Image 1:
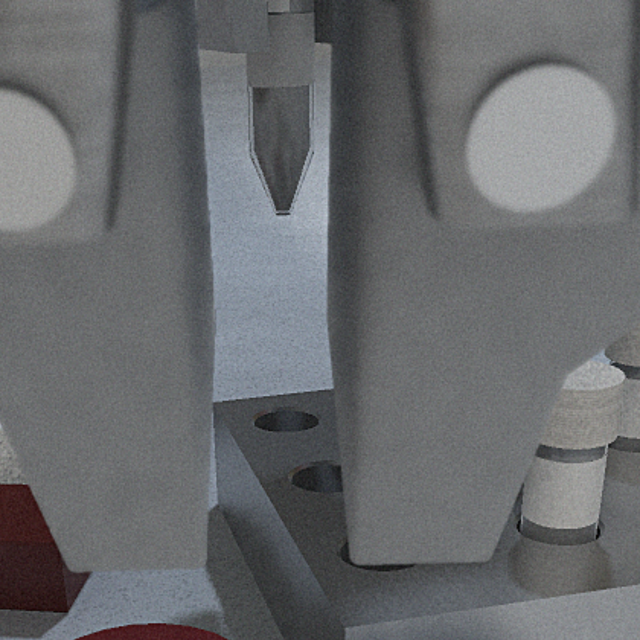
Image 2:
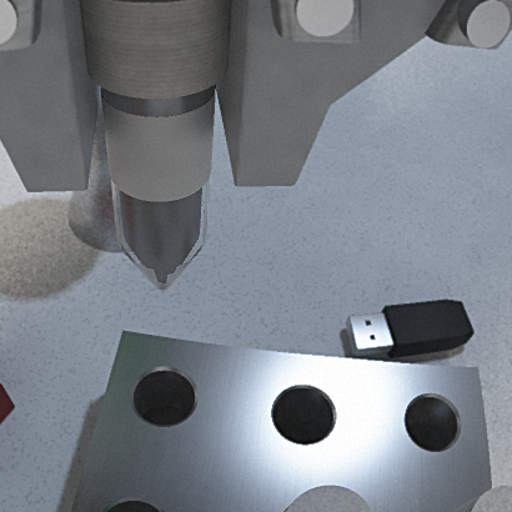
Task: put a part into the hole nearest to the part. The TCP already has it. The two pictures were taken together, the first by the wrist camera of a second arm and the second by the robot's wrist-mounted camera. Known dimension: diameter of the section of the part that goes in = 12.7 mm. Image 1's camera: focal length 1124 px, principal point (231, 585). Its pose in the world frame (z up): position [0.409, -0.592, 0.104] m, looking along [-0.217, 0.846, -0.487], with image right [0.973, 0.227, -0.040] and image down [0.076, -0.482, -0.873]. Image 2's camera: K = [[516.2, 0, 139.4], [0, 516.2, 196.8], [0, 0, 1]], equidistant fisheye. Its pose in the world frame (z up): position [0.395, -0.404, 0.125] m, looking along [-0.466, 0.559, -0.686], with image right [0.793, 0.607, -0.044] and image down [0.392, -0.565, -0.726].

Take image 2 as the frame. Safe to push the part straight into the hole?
Yes. It's lined up and straight, so push it straight in.
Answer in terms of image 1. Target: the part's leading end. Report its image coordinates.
(283, 214)
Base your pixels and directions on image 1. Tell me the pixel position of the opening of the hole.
(286, 419)
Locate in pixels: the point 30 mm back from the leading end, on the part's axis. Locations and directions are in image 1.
(280, 47)
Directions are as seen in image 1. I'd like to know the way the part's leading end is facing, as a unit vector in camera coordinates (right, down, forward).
[0.04, 0.87, 0.48]
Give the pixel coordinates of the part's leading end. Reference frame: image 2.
(162, 282)
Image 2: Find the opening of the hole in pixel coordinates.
(164, 396)
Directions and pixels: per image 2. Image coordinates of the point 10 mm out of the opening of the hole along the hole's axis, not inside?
(163, 376)
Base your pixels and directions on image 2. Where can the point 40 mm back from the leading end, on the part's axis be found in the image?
(157, 49)
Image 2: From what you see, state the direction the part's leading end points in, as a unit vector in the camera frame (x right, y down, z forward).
[0.04, 0.73, 0.68]
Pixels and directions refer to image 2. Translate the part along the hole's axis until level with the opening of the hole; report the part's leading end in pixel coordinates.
(164, 396)
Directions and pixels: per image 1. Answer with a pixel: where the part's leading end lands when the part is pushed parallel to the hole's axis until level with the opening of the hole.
(286, 419)
